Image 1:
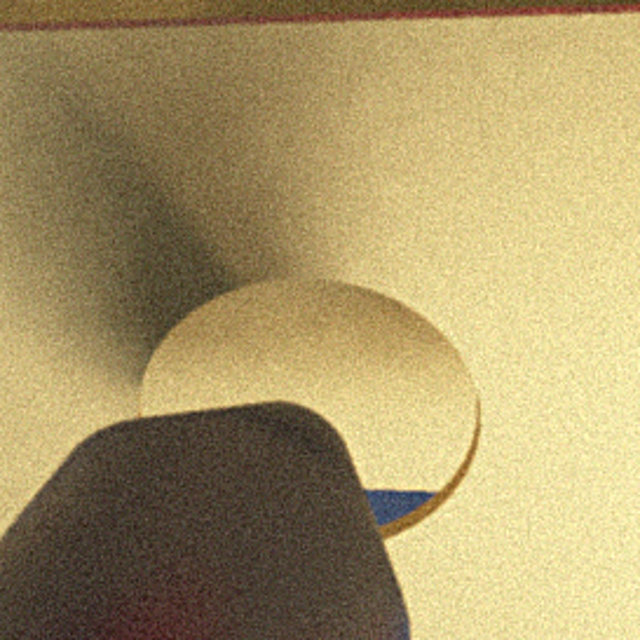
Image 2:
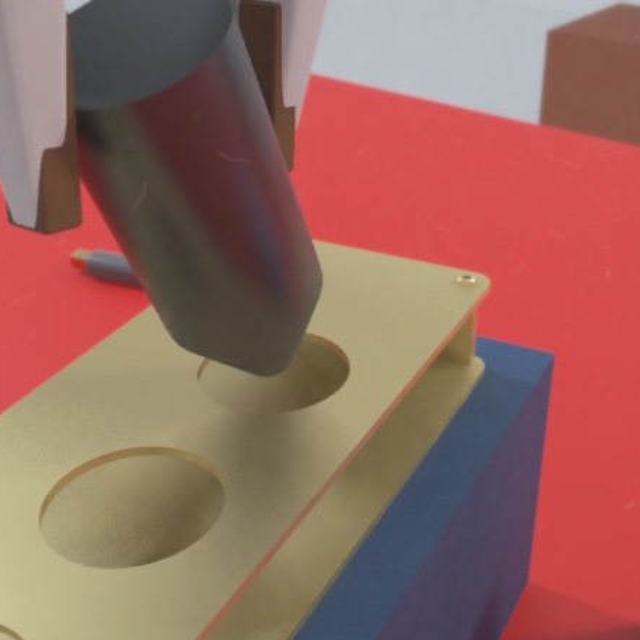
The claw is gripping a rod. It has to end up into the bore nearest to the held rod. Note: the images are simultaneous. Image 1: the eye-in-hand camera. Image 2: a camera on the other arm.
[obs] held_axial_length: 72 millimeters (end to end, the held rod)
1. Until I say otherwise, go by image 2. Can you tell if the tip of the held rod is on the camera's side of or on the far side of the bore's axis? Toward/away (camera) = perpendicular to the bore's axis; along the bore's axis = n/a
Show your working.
Image 2: leading end at (270, 355), bore at (273, 369)
Image 1: leading end at (293, 452), bore at (305, 421)
Let g be the gap along the axis, d the offset away from image 2's camera, and s the offset to the right in image 2
s ≈ -0.5 mm
In image 2 it looks 2.8 mm out along the axis: 0.84 g + 0.54 d = 2.8
In image 1 it looks -1.3 mm across the axis (right is positive): 0.86 d + 0.51 s = -1.3
Solving: g = 4.1 mm, d = -1.2 mm
So: Camera's side
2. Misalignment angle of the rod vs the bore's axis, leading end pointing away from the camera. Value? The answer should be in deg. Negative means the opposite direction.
17
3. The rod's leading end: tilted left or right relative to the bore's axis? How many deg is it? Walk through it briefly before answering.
Leading end at (270, 355)
50 mm back along its center line: (182, 161)
If it were straight, that would be at (247, 108)
The difference has a component of 67.5 px left
At about 6.05 px/mm, that's 67.5 / 6.05 = 11.2 mm
Its rear end leans asin(11.2 / 50) = 13° that way, so its leading end points right
So: Right, 13°
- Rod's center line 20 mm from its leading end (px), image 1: (210, 594)
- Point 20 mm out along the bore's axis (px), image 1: (316, 576)
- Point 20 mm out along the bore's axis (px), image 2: (266, 282)
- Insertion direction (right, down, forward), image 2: [0.03, 0.81, 0.58]
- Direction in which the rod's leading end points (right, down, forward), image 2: [0.22, 0.57, 0.79]
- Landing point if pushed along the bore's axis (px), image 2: (271, 372)
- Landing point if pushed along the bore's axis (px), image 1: (291, 423)
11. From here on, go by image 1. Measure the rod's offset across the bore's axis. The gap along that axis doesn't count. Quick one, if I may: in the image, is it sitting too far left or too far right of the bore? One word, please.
left
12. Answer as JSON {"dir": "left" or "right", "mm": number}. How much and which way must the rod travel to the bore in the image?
{"dir": "right", "mm": 1.3}
